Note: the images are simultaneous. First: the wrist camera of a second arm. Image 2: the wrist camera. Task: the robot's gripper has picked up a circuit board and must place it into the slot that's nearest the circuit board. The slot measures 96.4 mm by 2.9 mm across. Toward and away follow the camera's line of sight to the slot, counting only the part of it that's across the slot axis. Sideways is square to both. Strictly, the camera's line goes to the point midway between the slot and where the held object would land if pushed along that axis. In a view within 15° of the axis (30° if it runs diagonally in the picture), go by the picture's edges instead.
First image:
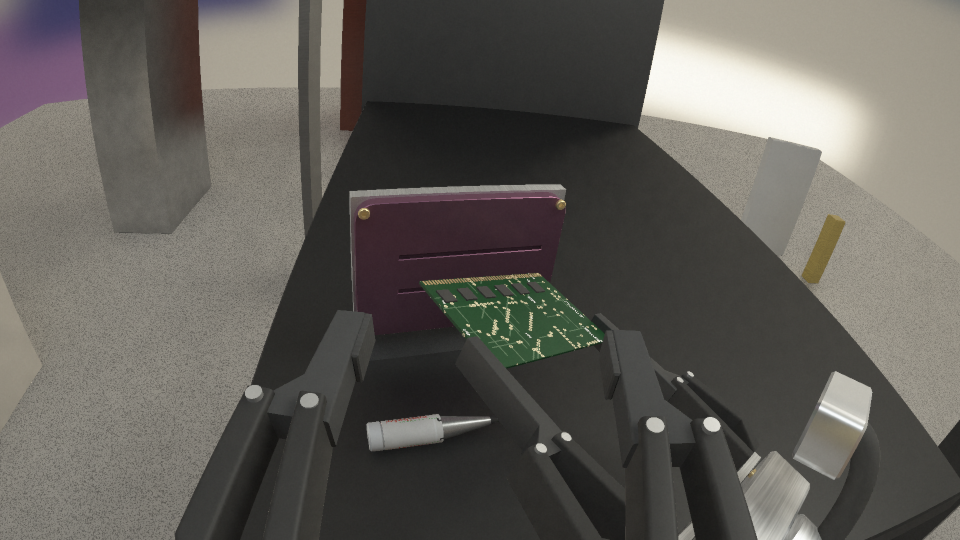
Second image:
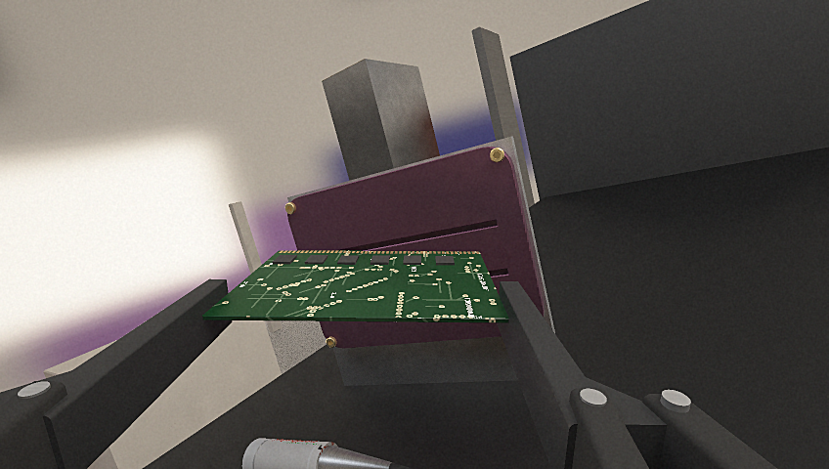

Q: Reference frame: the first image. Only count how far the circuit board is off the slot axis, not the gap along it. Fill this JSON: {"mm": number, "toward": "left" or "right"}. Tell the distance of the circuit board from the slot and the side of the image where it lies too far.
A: {"mm": 1.5, "toward": "left"}

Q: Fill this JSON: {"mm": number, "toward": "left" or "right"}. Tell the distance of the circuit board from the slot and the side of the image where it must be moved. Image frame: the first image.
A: {"mm": 1.5, "toward": "right"}

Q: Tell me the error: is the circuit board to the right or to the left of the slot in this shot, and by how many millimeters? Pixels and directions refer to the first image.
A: To the left, 1.5 millimeters

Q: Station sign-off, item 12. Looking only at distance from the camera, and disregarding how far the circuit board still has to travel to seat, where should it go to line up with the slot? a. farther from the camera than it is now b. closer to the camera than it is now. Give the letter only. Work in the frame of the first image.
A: a

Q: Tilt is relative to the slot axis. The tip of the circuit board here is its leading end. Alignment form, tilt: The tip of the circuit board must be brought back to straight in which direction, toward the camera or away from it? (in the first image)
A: The tip must be brought back 15° away from the camera.

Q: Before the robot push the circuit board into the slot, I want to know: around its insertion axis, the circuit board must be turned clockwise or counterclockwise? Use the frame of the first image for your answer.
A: Counterclockwise

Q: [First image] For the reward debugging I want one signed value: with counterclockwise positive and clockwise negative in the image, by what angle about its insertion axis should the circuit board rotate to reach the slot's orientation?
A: 16°

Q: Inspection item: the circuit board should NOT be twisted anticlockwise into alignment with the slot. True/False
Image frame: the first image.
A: False

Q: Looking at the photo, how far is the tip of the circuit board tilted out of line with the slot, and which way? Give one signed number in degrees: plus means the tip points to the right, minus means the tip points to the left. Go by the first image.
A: -12°

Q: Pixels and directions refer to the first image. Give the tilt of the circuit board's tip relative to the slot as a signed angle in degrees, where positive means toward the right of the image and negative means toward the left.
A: -12°

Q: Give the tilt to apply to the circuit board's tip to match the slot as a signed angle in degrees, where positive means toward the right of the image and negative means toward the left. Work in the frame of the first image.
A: +12°
